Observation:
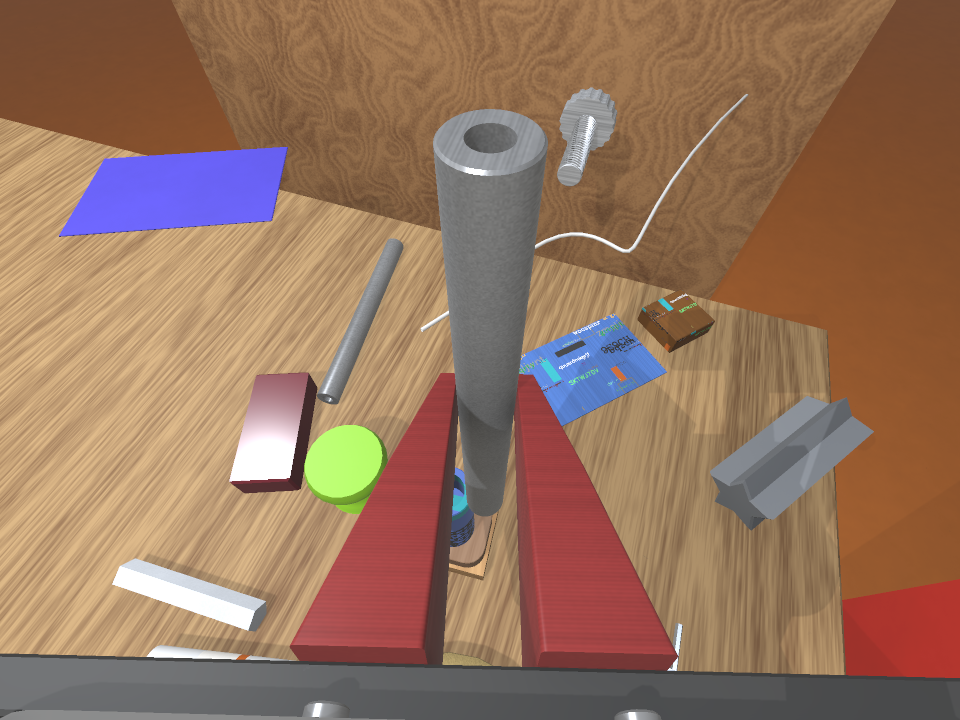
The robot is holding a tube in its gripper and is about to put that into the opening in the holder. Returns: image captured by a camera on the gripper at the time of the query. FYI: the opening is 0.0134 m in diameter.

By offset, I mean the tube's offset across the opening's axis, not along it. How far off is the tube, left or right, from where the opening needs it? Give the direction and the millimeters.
13.6 mm right

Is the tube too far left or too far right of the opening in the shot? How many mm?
Right, 13.6 mm

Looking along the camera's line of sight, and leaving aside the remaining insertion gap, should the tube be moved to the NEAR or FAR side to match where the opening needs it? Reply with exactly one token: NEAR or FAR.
FAR
